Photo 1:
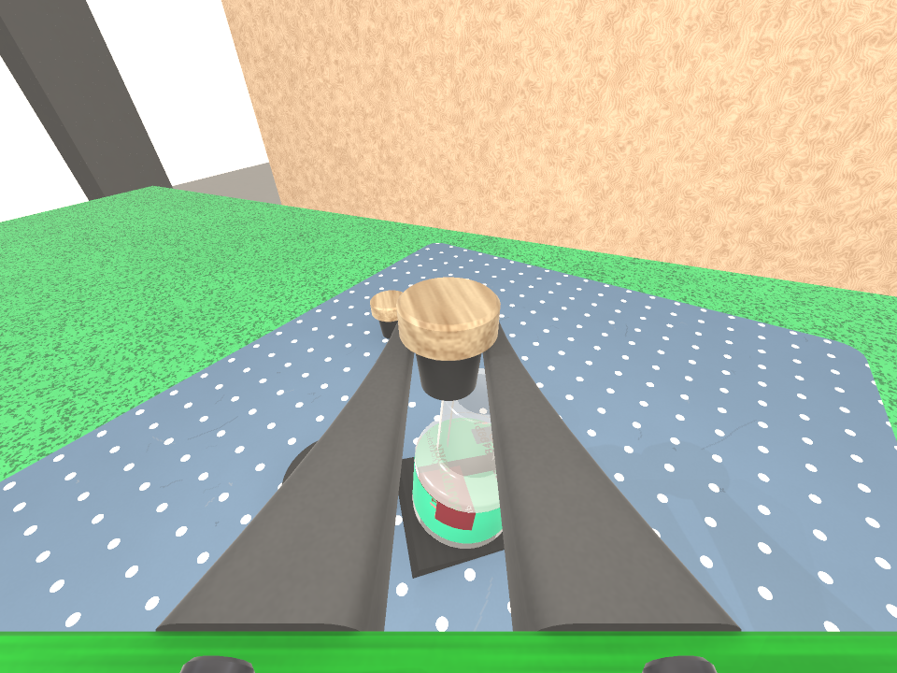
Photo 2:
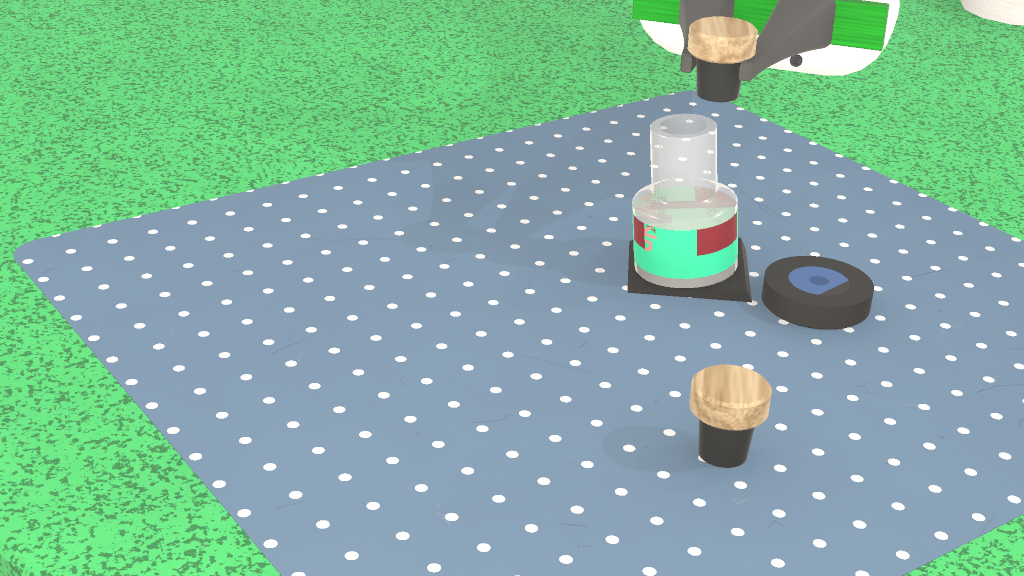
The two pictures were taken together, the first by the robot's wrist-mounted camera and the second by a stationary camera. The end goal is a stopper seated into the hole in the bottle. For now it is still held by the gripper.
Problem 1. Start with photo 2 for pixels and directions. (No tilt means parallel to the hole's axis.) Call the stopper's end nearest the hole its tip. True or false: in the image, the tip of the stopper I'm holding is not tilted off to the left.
False
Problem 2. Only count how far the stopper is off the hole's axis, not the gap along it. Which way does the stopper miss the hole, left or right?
right
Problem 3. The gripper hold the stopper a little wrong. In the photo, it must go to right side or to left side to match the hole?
Left side
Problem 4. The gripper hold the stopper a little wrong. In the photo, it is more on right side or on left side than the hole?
Right side
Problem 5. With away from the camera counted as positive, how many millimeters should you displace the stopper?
-3.8 mm
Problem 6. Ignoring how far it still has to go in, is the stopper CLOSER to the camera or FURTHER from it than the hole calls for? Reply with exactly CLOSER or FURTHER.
FURTHER
